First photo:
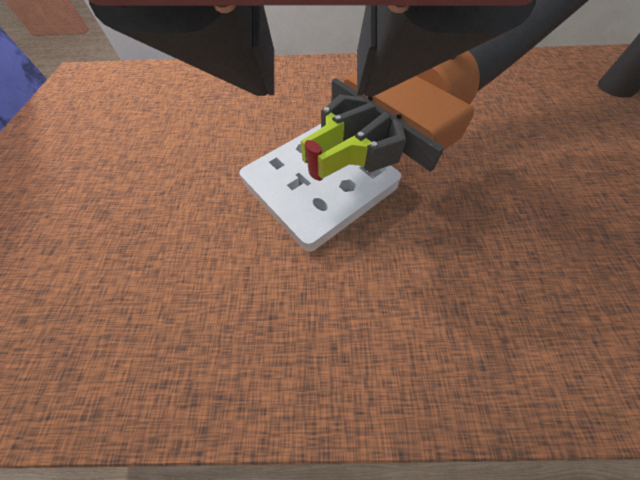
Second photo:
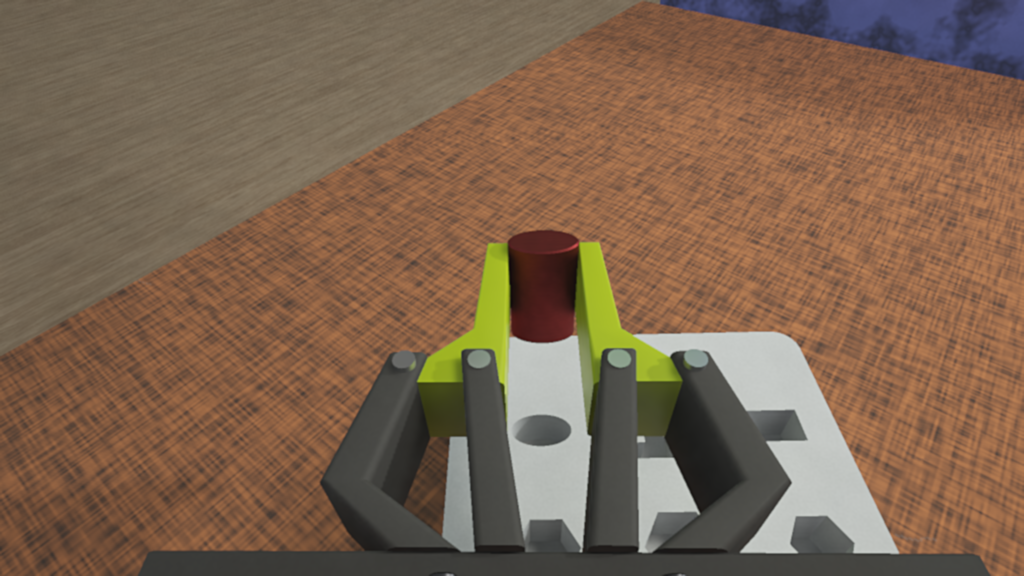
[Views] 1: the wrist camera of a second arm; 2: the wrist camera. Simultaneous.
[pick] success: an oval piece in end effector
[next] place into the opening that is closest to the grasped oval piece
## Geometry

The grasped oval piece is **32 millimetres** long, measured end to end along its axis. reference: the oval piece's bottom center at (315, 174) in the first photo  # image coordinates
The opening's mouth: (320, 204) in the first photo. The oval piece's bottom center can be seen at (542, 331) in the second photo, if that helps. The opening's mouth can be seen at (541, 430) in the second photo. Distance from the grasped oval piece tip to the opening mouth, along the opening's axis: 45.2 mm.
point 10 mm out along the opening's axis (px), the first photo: (319, 198)
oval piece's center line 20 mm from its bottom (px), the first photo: (314, 157)
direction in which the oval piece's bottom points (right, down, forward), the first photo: [0.05, 0.47, 0.88]
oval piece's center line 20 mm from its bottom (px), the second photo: (543, 277)
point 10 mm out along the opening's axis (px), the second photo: (541, 413)
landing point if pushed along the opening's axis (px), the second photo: (540, 420)
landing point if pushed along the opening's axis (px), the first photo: (317, 206)

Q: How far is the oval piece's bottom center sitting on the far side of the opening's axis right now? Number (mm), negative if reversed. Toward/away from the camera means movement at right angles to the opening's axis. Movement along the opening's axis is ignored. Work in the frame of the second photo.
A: 3.6

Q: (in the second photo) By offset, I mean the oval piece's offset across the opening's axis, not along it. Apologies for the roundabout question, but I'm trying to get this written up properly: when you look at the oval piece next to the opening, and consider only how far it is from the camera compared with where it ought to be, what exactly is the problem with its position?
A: It's too far from the camera

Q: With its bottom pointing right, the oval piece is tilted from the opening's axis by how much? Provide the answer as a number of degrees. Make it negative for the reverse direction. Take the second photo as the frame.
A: 0
